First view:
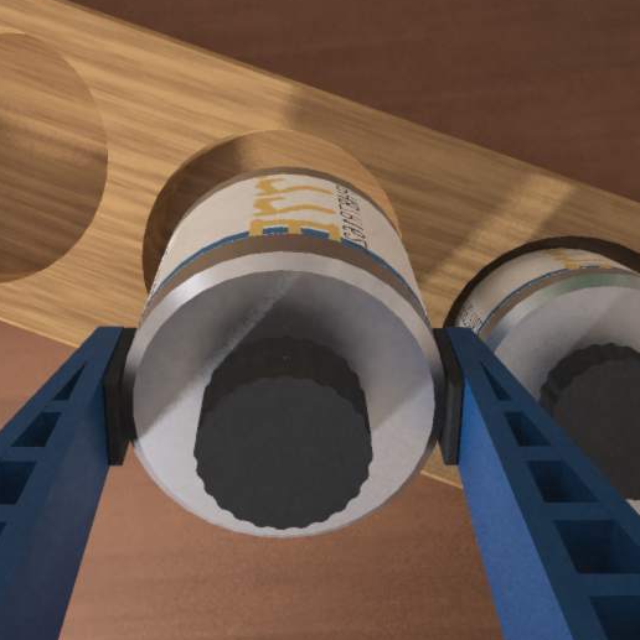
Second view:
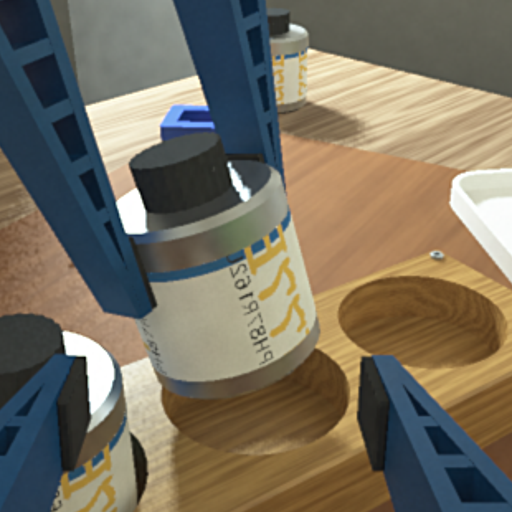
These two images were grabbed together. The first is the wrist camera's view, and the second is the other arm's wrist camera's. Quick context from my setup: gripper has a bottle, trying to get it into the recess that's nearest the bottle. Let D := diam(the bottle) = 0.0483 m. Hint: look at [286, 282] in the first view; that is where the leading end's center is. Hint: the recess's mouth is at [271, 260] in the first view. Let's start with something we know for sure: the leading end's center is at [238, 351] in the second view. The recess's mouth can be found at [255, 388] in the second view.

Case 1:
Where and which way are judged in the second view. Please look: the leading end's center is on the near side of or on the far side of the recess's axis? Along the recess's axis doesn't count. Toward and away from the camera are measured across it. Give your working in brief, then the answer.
Leading end at [238, 351], recess at [255, 388]
Gap along the axis ≈ 14.9 mm
Pushed straight in, it lands at [239, 393]
Its miss has a component of 4.3 px to the near side
Scale that way ≈ 2.15 px/mm
Offset = 4.3 / 2.15 = 2.0 mm
Answer: Near side
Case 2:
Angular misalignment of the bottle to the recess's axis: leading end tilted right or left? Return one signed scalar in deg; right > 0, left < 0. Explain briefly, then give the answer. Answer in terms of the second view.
Leading end at [238, 351]
50 mm back along its center line: [187, 190]
If it were straight, that would be at [233, 190]
The difference has a component of 47.5 px left
At about 3.94 px/mm, that's 47.5 / 3.94 = 12.1 mm
Its tail end leans asin(12.1 / 50) = 14° that way, so its leading end points right
Answer: 14
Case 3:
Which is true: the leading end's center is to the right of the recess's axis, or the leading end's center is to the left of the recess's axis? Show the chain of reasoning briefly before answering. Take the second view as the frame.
Leading end at [238, 351], recess at [255, 388]
Gap along the axis ≈ 14.9 mm
Pushed straight in, it lands at [239, 393]
Its miss has a component of 15.8 px left
Scale that way ≈ 3.4 px/mm
Offset = 15.8 / 3.4 = 4.6 mm
Answer: Left
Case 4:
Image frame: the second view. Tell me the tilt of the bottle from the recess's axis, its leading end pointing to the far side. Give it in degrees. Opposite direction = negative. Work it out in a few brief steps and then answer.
If it were straight, the bottle would be seen about 54° from end-on
It's seen about 60° from end-on
Its tail end leans 60 - 54 = 6° to the far side, so its leading end points to the near side
Answer: -6
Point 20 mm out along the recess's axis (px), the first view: [260, 273]
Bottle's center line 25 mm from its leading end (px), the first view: [285, 338]
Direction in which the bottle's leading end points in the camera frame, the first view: [-0.02, -0.34, 0.94]
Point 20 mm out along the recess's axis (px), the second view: [254, 332]
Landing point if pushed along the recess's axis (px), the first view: [292, 272]
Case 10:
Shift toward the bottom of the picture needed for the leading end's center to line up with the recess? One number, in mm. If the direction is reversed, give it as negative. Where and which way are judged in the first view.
-2.4
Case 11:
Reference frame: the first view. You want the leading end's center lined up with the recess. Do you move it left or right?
Left
